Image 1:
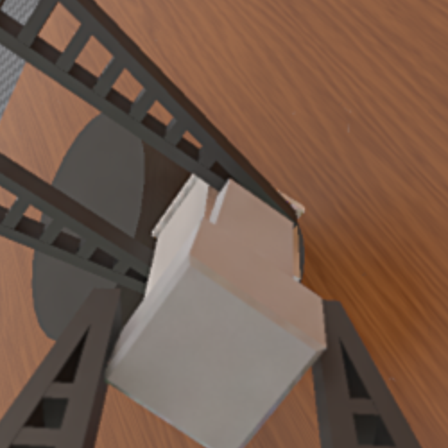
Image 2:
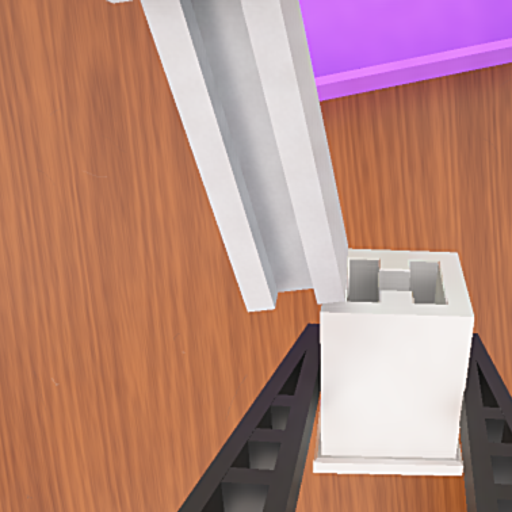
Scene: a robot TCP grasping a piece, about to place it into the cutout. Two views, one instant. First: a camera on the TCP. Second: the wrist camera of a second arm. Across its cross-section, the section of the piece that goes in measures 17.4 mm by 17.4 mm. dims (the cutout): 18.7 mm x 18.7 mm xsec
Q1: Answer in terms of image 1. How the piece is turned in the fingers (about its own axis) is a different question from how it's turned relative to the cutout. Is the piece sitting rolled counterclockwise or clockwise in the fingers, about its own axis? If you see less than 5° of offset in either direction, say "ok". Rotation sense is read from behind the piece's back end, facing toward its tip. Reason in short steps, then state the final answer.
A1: Across its tip, its midline runs from (208, 209) to (270, 252)
Square in the fingers, that would run from (201, 228) to (277, 233)
So it's rolled about 32° clockwise
Final answer: clockwise
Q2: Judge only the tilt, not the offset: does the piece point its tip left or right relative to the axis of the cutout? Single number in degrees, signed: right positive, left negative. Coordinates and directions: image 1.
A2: 3
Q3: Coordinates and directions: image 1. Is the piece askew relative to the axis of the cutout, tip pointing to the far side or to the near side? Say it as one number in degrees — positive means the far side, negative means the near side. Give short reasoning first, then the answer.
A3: Tip at (239, 230)
50 mm back along its center line: (222, 306)
If it were straight, that would be at (230, 364)
The difference has a component of 52.3 px to the near side
At about 4.54 px/mm, that's 52.3 / 4.54 = 11.5 mm
Its back end leans asin(11.5 / 50) = 13° that way, so its tip points to the far side
Final answer: 13
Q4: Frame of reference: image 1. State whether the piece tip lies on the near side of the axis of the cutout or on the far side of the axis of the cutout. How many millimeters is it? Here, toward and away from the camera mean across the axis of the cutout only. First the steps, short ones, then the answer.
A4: Image 1: tip at (239, 230), cutout at (220, 291)
Image 2: tip at (300, 277), cutout at (395, 279)
Let g be the gap along the axis, d the offset away from image 1's camera, and s the offset to the right in image 1
s ≈ 3.3 mm
In image 1 it looks -14.2 mm out along the axis: 0.55 g + 0.84 d - 0.01 s = -14.2
In image 2 it looks -0.7 mm out along the axis: 0.89 g + 0.24 d + 0.38 s = -0.7
Solving: g = 2.9 mm, d = -18.7 mm
Final answer: near side, 18.7 mm
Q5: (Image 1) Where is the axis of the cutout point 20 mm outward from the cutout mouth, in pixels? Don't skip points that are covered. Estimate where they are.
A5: (216, 339)
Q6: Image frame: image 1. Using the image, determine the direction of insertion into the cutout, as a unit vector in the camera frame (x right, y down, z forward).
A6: [0.06, -0.54, 0.84]
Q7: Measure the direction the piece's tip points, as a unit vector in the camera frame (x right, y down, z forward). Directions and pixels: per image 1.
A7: [0.08, -0.33, 0.94]
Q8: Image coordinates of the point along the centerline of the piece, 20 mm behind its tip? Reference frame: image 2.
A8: (274, 180)
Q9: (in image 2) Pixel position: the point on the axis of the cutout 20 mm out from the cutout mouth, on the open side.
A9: (401, 181)
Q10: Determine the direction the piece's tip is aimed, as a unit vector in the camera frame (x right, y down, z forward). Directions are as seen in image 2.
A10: [0.13, 0.76, 0.64]
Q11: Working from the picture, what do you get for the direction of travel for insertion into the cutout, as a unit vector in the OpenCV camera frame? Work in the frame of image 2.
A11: [-0.05, 0.86, 0.51]
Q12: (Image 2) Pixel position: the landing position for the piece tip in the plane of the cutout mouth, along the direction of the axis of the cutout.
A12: (300, 291)
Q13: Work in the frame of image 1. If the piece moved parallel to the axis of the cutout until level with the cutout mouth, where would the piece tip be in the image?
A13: (239, 224)
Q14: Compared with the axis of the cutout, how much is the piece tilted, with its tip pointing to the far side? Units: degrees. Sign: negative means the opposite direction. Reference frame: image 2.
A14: 9
